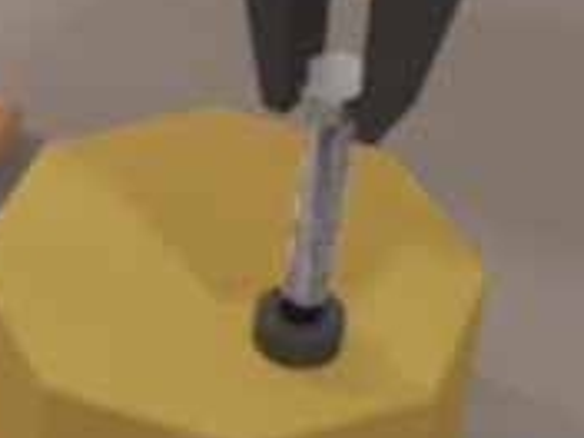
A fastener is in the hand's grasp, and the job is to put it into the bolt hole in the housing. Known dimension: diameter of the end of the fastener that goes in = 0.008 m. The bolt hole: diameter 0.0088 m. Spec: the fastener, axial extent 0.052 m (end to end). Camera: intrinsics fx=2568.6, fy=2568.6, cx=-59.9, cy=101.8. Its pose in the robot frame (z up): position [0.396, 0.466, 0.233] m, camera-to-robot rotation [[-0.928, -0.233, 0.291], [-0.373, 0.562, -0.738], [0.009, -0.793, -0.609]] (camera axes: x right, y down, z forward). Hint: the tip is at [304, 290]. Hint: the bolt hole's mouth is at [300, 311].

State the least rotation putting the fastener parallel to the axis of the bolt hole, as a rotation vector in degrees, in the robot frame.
[4, 2, 0]
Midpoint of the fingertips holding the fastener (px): [337, 112]
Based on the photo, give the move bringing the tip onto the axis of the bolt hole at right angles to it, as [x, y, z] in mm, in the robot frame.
[0.3, -0.1, 0.0]
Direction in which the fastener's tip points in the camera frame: [-0.02, 0.74, 0.68]
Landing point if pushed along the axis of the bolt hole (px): [302, 311]
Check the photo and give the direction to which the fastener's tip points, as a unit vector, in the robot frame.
[0.04, -0.08, -1.00]
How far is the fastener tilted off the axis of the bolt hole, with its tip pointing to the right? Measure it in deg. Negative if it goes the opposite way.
-2
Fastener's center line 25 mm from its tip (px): [321, 192]
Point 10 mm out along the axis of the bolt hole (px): [306, 269]
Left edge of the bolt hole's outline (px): [276, 307]
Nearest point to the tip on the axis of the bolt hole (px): [303, 290]
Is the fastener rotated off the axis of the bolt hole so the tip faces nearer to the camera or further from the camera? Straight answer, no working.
Further
